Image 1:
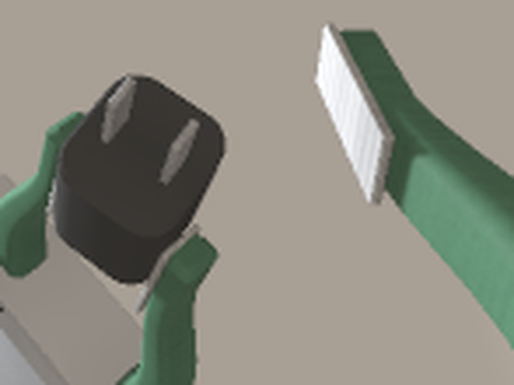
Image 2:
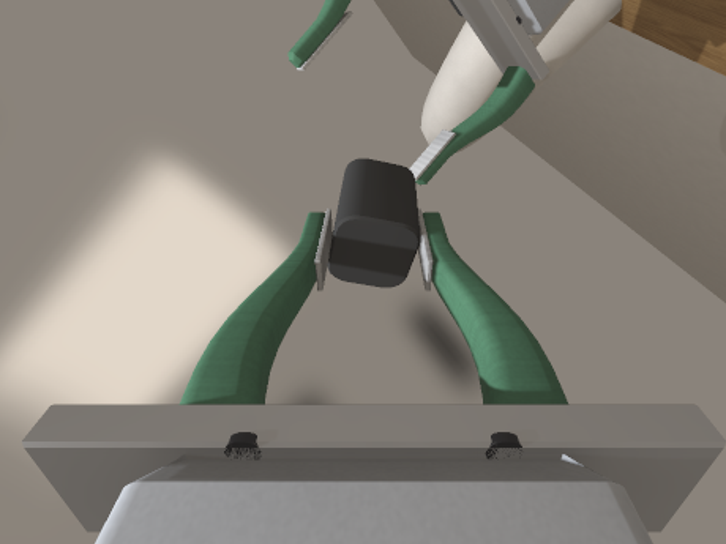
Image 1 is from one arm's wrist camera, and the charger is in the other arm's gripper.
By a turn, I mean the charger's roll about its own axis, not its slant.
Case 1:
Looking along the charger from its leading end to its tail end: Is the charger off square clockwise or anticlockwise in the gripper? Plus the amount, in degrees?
Anticlockwise, 12°

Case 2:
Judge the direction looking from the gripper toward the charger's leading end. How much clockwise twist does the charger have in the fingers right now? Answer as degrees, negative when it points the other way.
+12

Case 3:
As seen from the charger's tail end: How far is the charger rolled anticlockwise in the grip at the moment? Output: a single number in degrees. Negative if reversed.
-12

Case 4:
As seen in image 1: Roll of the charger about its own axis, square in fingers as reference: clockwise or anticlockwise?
Anticlockwise
